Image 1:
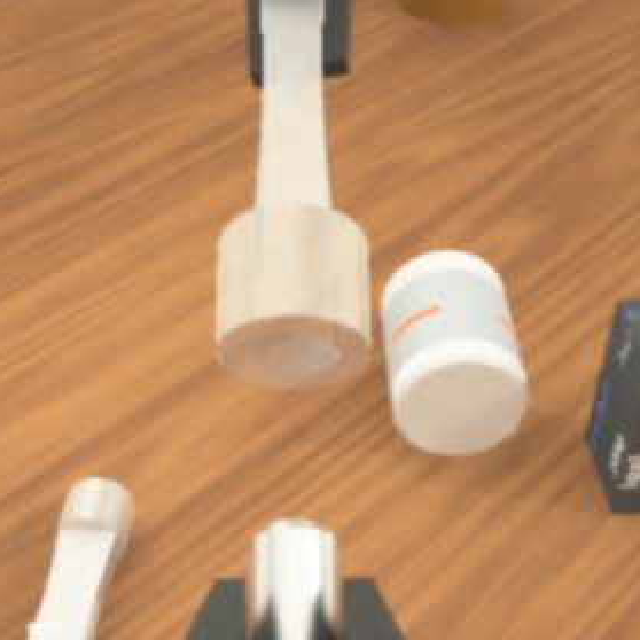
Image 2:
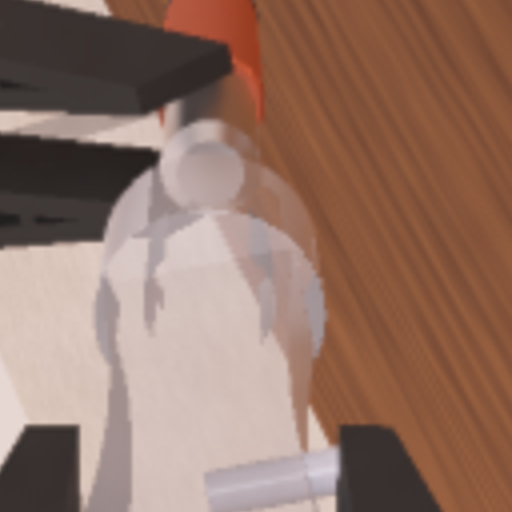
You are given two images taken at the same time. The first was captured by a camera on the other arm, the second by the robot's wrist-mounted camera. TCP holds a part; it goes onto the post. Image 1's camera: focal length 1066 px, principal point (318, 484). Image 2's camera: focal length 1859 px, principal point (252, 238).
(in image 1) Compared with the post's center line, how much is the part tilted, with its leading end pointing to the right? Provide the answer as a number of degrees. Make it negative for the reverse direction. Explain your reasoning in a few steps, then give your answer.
Leading end at (293, 354)
50 mm back along its center line: (292, 86)
If it were straight, that would be at (292, 86)
The difference has a component of 0.0 px to the right
At about 6.07 px/mm, that's 0.0 / 6.07 = 0.0 mm
Its tail end leans asin(0.0 / 50) = 0° that way
=> 0

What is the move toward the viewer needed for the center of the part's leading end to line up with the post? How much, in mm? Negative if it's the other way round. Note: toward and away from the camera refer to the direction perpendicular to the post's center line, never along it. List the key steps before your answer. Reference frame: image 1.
Image 1: leading end at (293, 354), post at (294, 529)
Image 2: leading end at (210, 252), post at (210, 173)
Let g be the gap along the axis, d the offset away from image 1's camera, and s the offset to the right in image 1
s ≈ 0.0 mm
In image 1 it looks 25.7 mm out along the axis: 0.94 g - 0.33 d = 25.7
In image 2 it looks 0.0 mm across the axis (right is positive): 0.98 d + 0.21 s = 0.0
Solving: g = 27.3 mm, d = 0.0 mm
=> 0.0
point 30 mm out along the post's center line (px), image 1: (293, 338)
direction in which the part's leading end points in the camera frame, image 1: [0.01, 0.93, -0.37]
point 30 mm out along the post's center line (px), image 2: (209, 260)
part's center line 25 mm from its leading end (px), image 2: (209, 344)
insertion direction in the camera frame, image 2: [-0.02, -0.34, 0.94]
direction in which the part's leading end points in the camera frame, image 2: [-0.02, -0.34, 0.94]
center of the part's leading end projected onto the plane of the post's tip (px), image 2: (210, 173)
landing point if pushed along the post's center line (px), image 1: (294, 529)
